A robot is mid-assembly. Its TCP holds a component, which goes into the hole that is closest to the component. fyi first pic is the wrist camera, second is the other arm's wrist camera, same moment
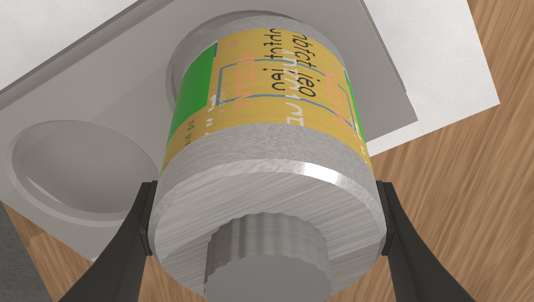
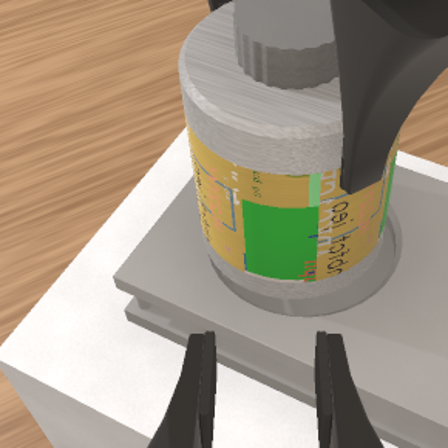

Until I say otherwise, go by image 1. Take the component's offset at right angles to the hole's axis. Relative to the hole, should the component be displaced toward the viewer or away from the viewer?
Away from the viewer
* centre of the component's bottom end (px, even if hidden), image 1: (265, 90)
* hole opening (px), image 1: (254, 93)
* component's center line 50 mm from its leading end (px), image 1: (266, 186)
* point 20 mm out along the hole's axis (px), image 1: (253, 126)
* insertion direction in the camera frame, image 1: [0.00, -0.67, 0.75]
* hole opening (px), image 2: (304, 234)
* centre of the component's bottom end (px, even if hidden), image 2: (292, 228)
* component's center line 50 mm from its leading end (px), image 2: (293, 117)
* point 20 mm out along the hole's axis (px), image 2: (304, 195)
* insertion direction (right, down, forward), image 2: [0.03, 0.57, 0.82]
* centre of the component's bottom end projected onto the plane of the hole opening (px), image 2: (292, 229)
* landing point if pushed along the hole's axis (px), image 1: (265, 89)
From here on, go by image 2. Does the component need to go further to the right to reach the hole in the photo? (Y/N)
Y
